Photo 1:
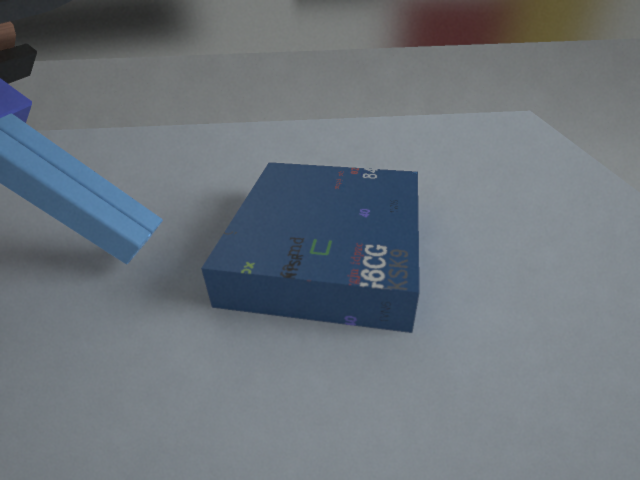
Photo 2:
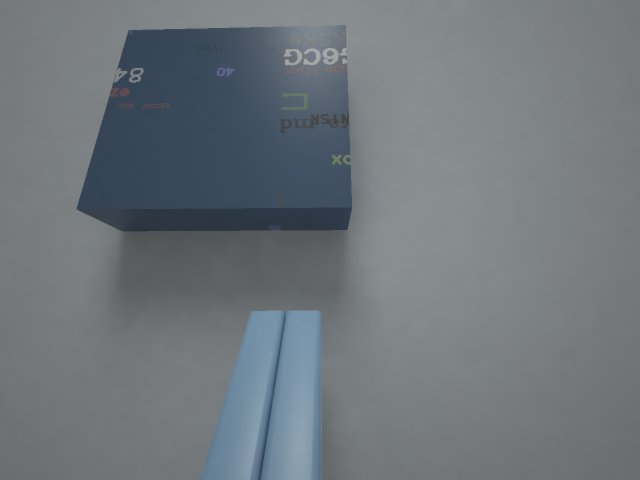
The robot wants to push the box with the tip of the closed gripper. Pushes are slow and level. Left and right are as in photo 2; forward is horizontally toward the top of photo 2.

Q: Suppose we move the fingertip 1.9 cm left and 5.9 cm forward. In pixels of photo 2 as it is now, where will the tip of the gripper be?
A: (242, 164)

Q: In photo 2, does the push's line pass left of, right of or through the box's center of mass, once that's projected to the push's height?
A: Through it

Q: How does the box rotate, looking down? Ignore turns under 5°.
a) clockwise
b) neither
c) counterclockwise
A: b

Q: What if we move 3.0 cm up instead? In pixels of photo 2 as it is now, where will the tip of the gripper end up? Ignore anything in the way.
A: (268, 328)

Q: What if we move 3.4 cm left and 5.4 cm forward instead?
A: (202, 176)

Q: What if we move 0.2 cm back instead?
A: (287, 335)
